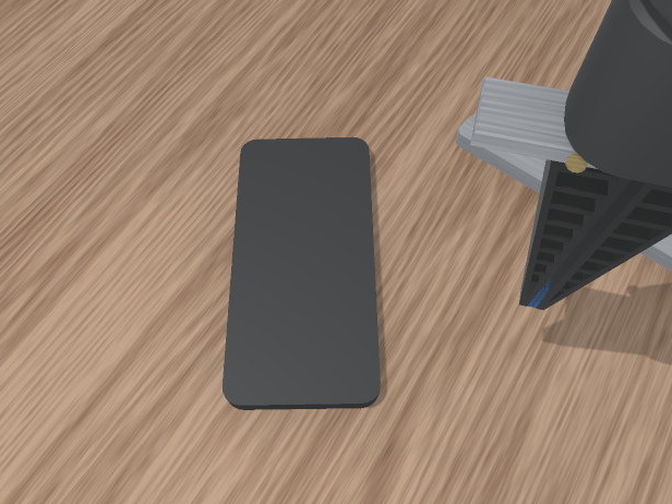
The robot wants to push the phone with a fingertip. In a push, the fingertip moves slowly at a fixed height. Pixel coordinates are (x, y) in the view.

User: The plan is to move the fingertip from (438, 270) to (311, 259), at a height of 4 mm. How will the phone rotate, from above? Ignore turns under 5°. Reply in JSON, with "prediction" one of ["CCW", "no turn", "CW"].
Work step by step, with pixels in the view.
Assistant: In the view, it goes mostly left.
The center of mass is at (303, 259).
The push's line passes through the center of mass.
Pushing left, through the center of mass, slides it with almost no turn.
Answer: {"prediction": "no turn"}
